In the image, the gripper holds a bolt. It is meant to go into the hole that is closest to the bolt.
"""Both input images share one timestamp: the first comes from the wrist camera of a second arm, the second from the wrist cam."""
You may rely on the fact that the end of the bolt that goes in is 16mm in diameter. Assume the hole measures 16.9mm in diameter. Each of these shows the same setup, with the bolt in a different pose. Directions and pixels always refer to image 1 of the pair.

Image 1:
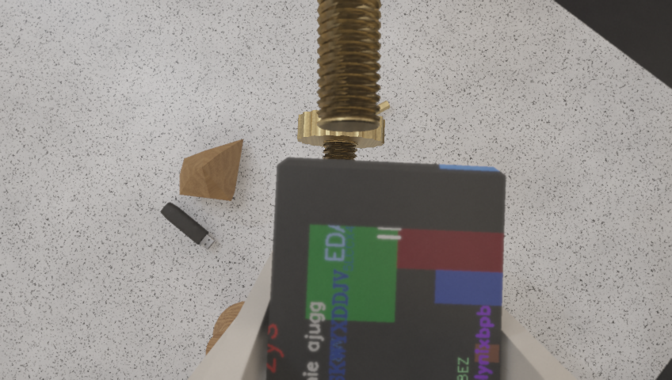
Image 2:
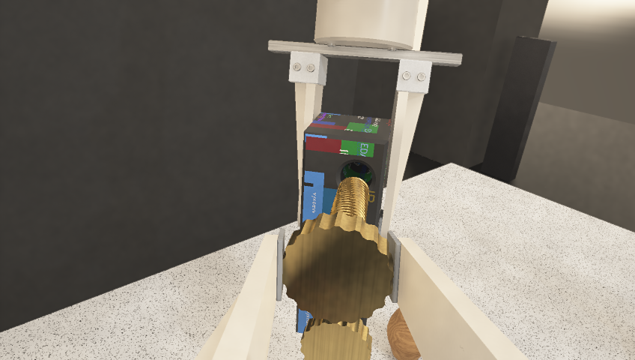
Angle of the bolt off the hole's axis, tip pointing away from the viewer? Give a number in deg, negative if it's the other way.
1

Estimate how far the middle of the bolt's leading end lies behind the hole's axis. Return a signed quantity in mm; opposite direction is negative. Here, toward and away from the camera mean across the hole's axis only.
2.5

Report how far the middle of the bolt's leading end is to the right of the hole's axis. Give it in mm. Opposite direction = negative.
-0.4
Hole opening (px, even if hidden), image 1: (348, 168)

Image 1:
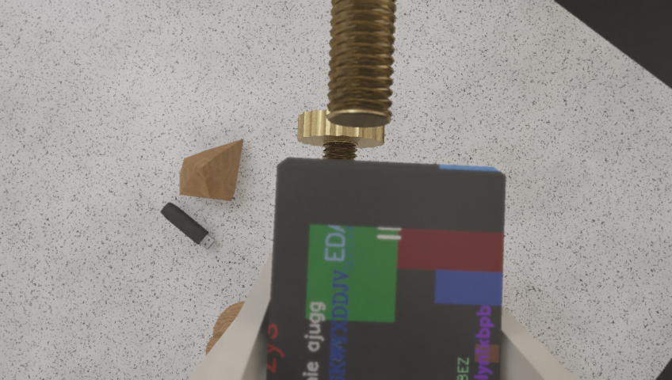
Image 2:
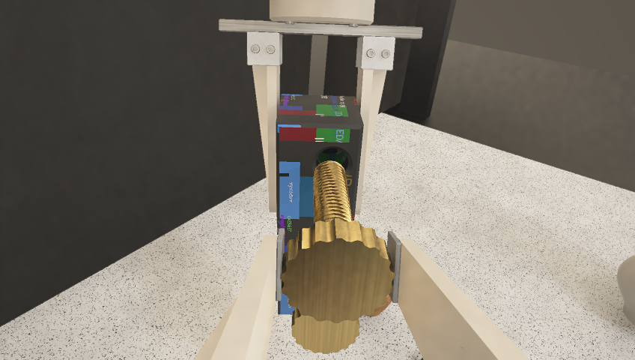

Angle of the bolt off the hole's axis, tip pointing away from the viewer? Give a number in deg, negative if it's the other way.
-1

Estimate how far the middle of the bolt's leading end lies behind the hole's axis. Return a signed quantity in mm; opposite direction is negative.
-0.5

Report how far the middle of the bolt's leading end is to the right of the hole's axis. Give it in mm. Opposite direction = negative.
2.0
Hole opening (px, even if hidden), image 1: (348, 168)

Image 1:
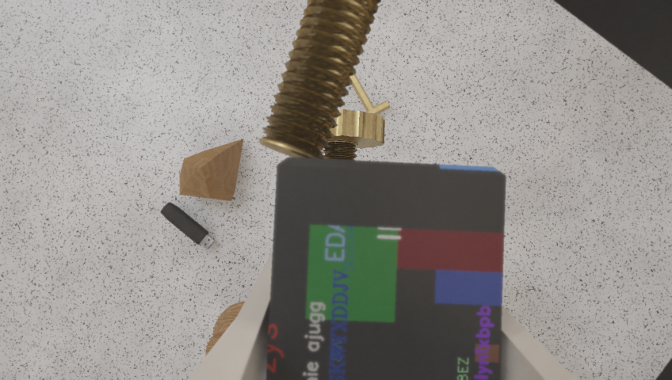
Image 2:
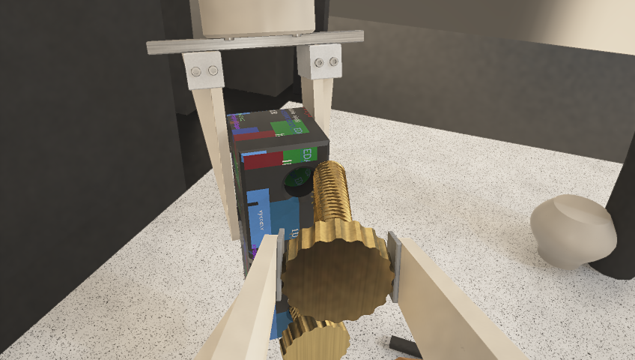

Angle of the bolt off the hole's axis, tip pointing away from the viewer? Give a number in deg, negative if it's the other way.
1

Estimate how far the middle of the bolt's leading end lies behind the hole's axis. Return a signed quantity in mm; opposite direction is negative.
-5.0

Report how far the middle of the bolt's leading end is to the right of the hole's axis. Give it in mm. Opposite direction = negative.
-13.5
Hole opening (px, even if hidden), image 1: (348, 168)

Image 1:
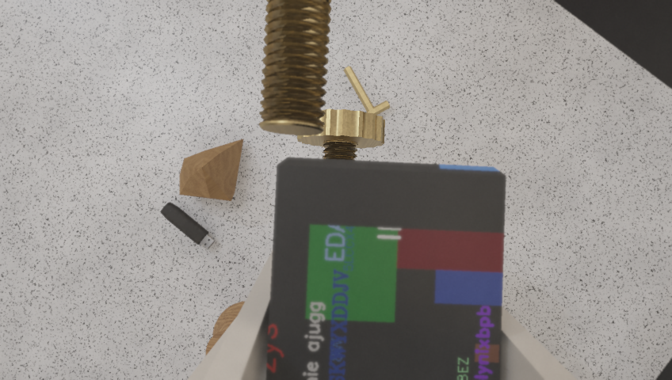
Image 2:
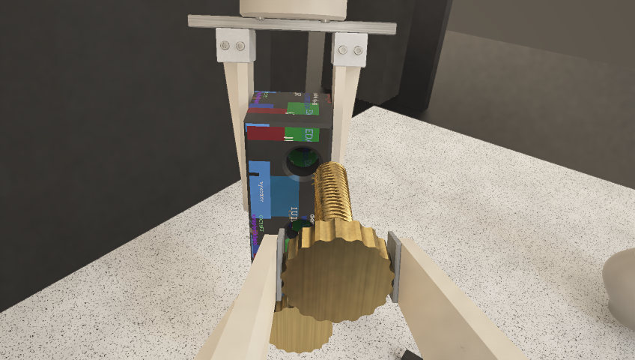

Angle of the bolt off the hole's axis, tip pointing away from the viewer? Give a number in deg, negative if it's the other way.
0

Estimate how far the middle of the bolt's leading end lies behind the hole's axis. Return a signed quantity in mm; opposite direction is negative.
1.2

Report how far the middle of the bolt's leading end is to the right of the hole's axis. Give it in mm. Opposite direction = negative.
-14.0
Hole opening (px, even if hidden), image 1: (348, 168)
